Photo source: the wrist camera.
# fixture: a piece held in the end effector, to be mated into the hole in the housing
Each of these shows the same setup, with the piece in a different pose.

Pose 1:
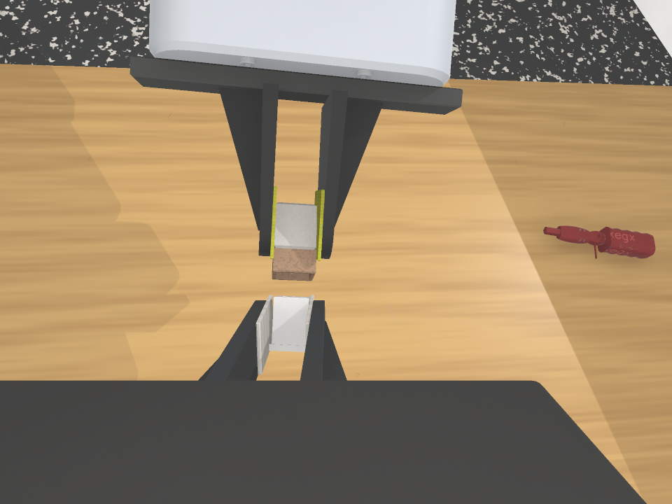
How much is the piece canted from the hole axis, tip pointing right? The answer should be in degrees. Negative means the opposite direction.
1
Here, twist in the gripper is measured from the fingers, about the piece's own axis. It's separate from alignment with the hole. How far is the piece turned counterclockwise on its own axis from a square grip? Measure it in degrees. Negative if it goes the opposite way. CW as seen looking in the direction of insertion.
0
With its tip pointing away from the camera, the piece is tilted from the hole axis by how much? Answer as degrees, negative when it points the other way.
-15
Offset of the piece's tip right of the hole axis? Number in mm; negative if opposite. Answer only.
0.0
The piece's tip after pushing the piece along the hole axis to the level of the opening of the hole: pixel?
(293, 276)

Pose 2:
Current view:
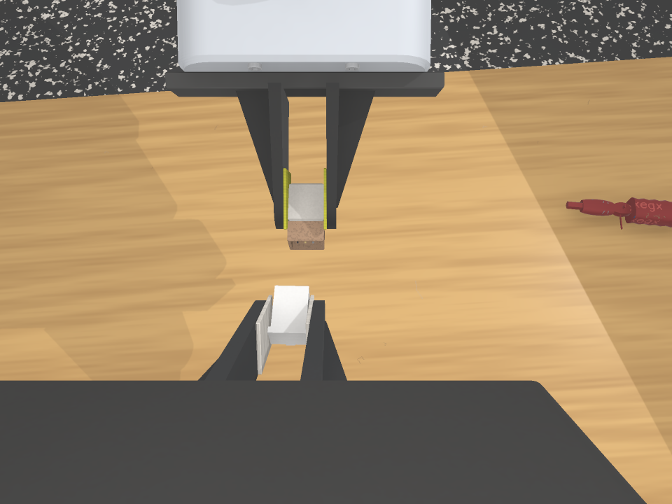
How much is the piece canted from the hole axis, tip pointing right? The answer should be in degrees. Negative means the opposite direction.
2
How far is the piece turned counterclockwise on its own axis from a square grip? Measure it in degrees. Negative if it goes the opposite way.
0
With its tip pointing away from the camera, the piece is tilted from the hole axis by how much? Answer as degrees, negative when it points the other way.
14
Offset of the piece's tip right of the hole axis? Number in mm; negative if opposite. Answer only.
-4.3
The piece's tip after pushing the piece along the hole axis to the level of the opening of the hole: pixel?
(294, 227)

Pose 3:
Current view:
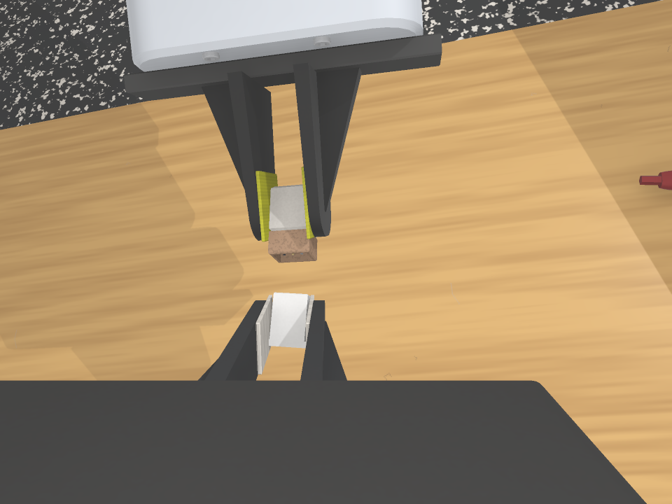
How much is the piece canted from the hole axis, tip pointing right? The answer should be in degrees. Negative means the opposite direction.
3
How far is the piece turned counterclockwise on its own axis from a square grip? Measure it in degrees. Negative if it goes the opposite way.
6
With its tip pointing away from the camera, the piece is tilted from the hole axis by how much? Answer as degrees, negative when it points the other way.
-6
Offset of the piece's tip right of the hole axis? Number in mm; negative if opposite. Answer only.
0.4
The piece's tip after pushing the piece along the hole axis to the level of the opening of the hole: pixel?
(294, 258)

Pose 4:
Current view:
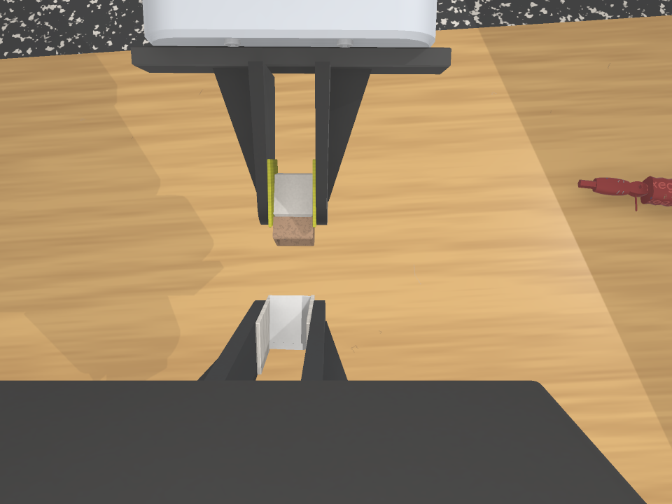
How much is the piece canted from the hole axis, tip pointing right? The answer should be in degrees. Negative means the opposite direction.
0
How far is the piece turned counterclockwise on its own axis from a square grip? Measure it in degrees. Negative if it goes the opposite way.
18
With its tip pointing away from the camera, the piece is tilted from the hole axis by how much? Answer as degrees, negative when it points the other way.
-6
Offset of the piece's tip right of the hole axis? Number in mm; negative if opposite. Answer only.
-0.5
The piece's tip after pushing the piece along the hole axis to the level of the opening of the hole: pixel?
(292, 236)

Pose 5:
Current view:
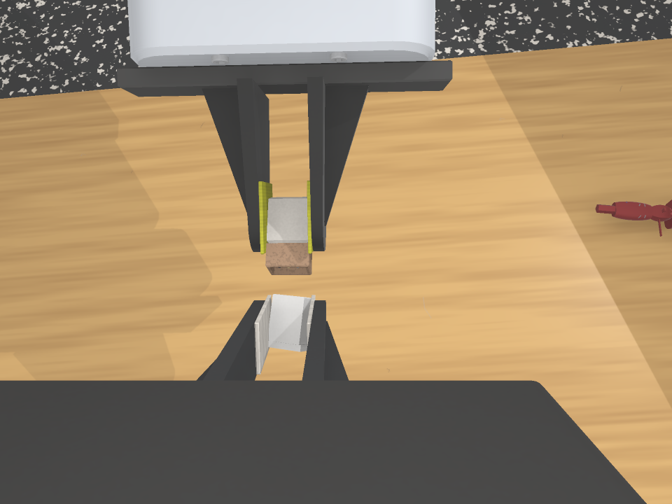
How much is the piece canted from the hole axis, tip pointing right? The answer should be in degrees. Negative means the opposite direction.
5
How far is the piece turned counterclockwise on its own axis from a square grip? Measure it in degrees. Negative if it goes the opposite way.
20
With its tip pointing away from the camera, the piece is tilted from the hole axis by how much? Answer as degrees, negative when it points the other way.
-12
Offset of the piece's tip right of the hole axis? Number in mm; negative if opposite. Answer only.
1.8
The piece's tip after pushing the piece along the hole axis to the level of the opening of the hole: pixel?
(294, 273)

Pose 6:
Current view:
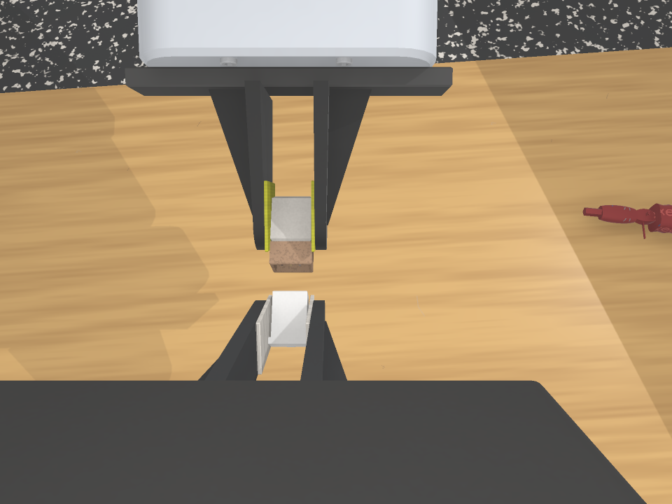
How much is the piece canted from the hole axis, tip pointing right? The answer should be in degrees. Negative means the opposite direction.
0
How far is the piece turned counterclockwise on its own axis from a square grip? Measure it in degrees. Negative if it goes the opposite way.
0
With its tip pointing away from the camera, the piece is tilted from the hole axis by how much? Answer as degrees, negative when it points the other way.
0
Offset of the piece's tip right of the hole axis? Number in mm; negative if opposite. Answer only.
0.0
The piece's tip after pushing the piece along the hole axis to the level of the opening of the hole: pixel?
(291, 268)

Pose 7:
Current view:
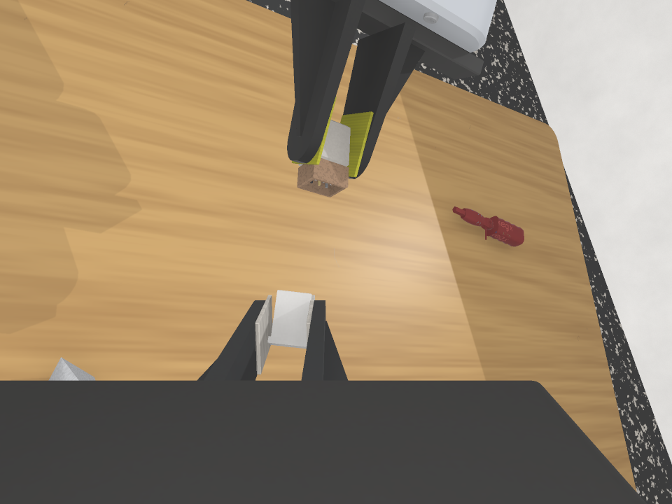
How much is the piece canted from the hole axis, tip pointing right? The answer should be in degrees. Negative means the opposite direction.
3
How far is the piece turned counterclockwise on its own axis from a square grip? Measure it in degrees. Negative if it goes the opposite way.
-5
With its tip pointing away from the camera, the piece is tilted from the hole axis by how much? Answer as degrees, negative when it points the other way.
-1
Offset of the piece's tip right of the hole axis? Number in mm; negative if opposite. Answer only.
-6.9
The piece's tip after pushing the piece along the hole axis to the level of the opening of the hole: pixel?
(301, 191)

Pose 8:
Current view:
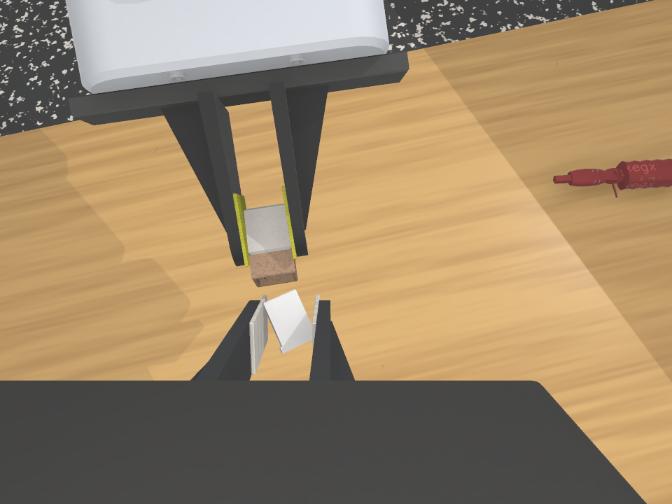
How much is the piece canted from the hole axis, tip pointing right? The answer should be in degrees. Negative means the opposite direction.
-16
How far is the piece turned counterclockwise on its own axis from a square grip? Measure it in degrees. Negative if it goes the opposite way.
-10
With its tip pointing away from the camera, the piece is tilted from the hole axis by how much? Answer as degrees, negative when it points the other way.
-9
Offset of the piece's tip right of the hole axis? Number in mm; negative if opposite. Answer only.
0.3
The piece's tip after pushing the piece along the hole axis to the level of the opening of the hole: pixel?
(276, 283)
